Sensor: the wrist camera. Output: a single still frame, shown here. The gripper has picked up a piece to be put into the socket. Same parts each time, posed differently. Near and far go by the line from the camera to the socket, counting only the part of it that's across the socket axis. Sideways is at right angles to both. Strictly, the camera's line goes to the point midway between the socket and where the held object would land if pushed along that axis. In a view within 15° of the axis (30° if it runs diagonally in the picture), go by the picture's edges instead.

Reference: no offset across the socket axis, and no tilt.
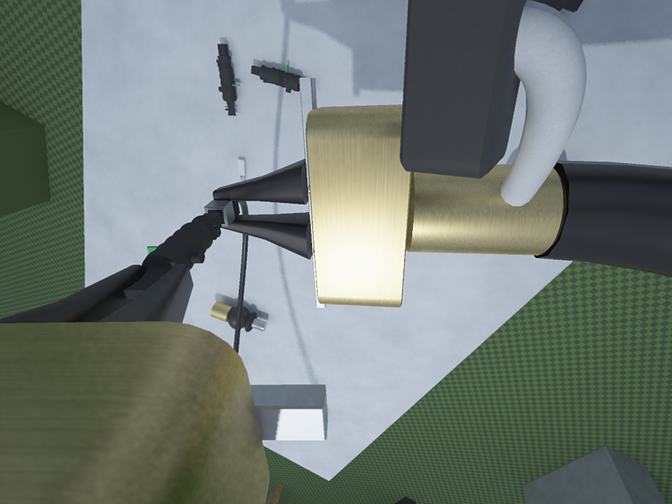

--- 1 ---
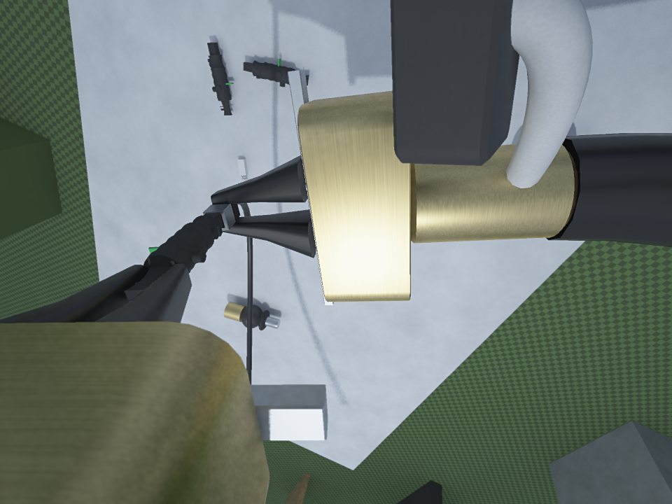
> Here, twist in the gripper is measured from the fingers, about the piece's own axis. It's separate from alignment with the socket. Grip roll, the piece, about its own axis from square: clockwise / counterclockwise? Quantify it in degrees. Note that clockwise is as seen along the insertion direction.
counterclockwise, 2°
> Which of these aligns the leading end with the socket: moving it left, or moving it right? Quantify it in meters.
right, 0.0012 m
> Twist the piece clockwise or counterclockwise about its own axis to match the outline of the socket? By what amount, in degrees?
counterclockwise, 2°
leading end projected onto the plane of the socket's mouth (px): (215, 219)

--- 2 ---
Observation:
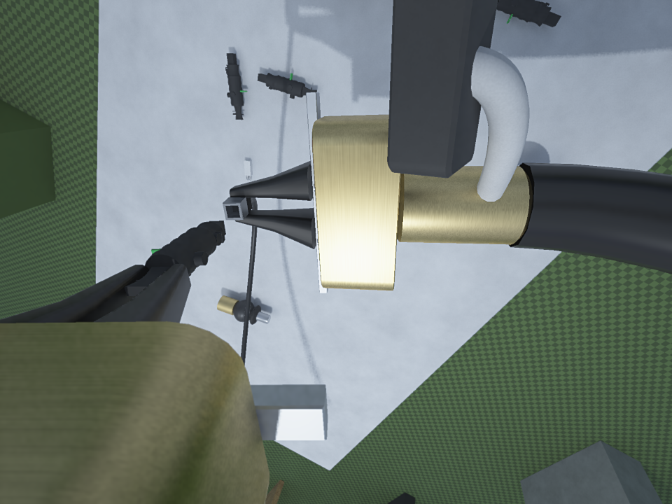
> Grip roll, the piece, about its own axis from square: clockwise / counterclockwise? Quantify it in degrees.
0°
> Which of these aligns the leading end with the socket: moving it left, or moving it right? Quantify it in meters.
left, 0.0017 m
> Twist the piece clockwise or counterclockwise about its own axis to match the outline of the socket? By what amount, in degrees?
0°
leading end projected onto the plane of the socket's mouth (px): (235, 209)

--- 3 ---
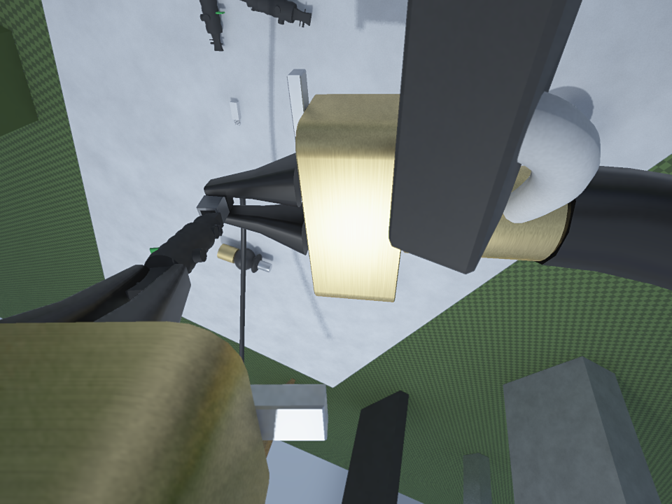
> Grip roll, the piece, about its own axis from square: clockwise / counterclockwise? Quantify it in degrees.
counterclockwise, 3°
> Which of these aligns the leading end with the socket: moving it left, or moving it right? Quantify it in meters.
left, 0.0032 m
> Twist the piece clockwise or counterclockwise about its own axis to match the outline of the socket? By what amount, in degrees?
clockwise, 3°
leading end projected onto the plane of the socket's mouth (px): (216, 218)
